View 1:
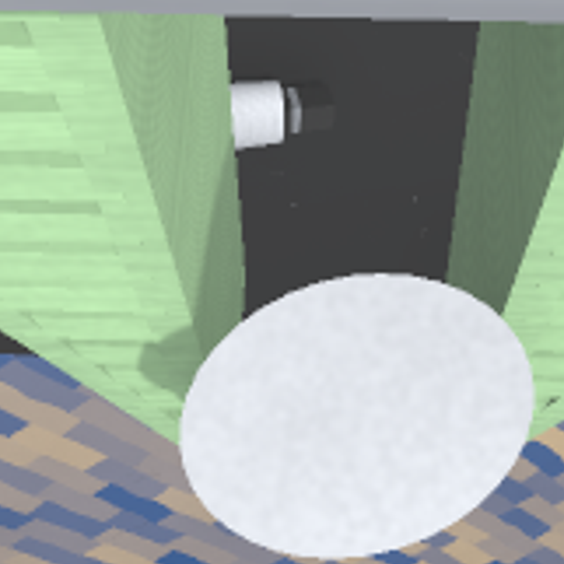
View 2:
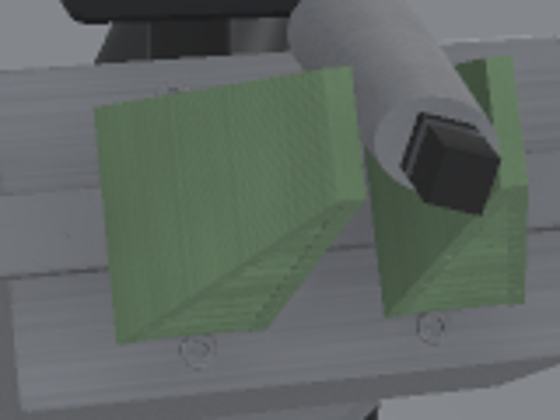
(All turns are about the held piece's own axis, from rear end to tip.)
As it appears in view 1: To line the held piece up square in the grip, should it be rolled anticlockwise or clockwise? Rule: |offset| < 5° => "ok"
clockwise
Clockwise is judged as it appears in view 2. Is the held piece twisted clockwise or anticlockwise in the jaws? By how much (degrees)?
17° clockwise
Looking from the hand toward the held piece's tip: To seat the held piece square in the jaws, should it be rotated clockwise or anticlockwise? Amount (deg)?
17° clockwise
